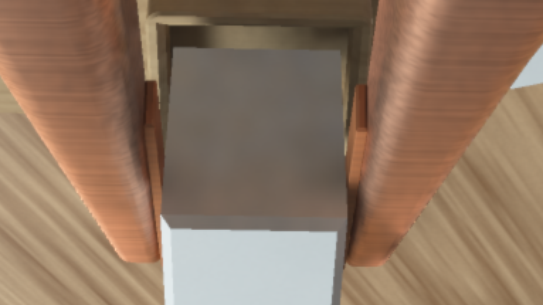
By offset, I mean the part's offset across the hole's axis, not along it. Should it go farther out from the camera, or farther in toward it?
Farther out from the camera, 0.6 mm.
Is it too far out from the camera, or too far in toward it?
Too far in toward the camera, 0.6 mm.
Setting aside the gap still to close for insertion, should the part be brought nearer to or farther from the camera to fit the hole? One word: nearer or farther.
farther
